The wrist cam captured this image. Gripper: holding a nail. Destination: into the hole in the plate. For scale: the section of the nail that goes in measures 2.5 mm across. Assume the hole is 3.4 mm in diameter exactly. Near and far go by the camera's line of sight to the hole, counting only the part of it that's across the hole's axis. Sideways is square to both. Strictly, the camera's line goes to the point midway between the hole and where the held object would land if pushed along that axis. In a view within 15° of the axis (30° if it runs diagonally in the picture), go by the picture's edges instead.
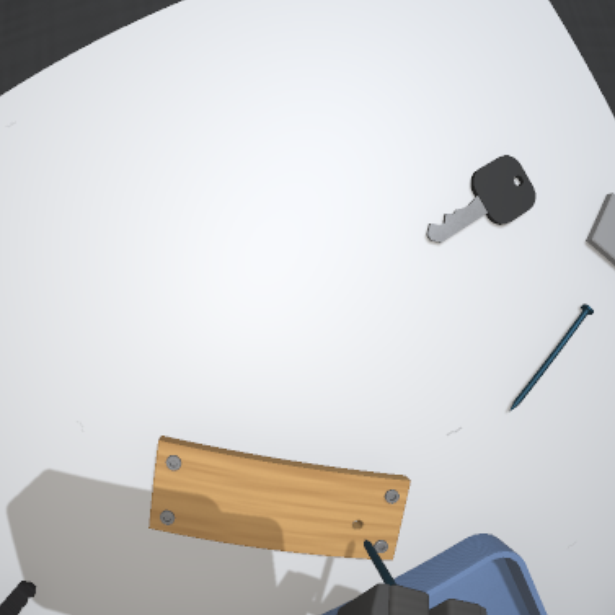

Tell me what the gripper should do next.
It's lined up and straight, so slide it straight in.
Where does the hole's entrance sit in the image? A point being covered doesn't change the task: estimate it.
x=357, y=525
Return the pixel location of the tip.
x=364, y=539
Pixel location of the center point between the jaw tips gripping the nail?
x=411, y=610
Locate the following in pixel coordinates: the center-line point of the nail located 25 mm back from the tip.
x=388, y=580
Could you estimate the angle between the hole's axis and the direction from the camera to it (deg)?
28°
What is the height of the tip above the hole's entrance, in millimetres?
10.0 mm
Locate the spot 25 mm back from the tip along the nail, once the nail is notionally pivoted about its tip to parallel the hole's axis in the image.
x=388, y=580
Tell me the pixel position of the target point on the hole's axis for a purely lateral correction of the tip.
x=365, y=538
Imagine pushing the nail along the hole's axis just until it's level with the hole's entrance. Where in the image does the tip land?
x=357, y=526
